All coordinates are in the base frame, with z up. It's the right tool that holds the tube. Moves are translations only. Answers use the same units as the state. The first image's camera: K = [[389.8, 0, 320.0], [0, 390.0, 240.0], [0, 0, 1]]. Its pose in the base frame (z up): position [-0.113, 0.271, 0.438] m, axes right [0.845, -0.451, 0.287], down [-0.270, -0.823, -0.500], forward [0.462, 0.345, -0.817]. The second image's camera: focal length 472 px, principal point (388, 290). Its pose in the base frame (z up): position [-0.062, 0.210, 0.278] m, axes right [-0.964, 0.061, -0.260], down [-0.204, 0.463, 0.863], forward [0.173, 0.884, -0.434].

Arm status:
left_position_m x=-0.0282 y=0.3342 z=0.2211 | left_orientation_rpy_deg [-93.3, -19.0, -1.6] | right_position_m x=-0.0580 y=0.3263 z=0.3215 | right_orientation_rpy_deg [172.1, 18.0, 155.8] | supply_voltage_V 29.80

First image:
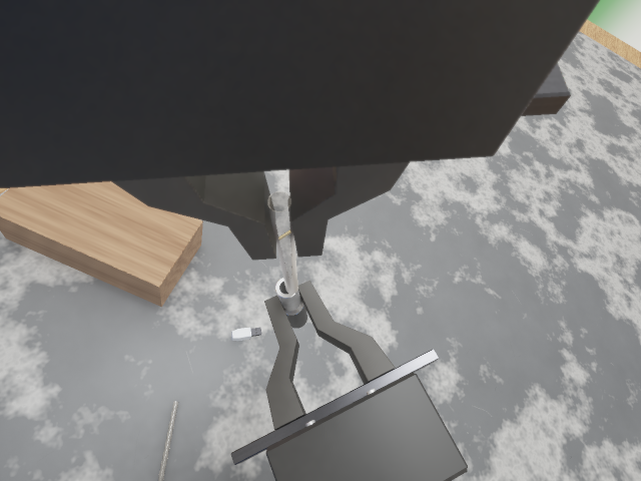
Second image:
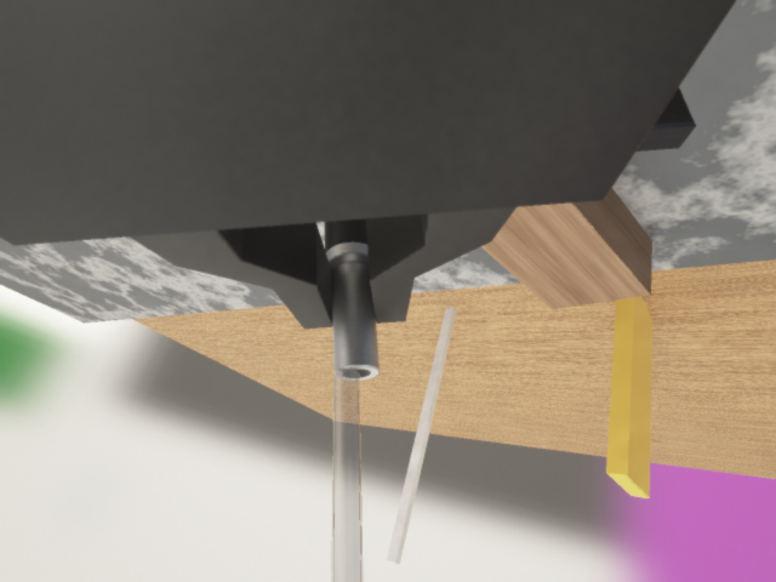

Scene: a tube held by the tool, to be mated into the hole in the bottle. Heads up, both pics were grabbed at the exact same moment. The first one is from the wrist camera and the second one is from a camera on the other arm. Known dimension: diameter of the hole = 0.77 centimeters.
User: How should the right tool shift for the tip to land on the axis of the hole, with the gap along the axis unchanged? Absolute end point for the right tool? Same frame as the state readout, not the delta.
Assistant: x=-0.0605 y=0.3281 z=0.3206
